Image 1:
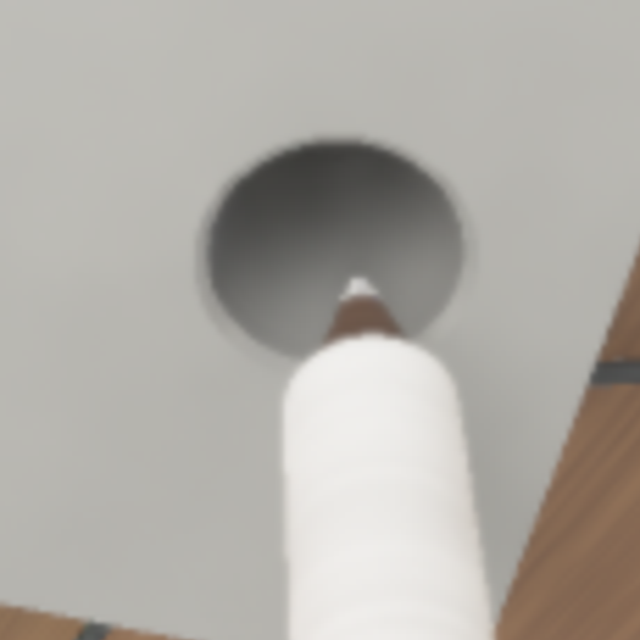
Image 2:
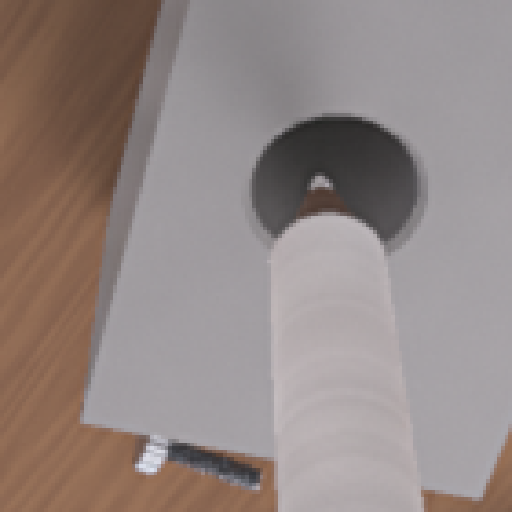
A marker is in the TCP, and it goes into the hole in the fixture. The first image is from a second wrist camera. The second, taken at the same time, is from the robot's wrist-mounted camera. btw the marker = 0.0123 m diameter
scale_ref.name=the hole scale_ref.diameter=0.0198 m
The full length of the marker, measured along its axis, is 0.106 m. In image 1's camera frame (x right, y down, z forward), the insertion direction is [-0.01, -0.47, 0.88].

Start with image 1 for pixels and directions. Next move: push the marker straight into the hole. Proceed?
Yes. It's lined up and straight, so slide it straight in.
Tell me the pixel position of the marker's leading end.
(359, 284)
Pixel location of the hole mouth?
(336, 262)
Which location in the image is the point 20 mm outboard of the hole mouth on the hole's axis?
(346, 408)
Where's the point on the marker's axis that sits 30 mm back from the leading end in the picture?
(380, 518)
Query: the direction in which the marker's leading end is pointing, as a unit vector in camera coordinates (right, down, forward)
[-0.01, -0.47, 0.88]
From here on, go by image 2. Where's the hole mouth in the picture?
(335, 193)
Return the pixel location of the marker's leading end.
(319, 179)
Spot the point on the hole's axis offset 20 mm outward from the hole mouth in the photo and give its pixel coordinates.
(345, 291)
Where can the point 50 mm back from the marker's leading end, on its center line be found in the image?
(346, 468)
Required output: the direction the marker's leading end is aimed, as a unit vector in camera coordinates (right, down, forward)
[-0.01, -0.47, 0.88]
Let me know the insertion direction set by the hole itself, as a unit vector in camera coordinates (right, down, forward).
[-0.01, -0.47, 0.88]
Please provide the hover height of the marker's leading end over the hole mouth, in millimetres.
0.1 mm
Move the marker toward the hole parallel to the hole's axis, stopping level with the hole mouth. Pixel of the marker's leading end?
(319, 179)
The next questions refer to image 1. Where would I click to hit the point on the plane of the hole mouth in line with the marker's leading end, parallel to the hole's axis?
(359, 283)
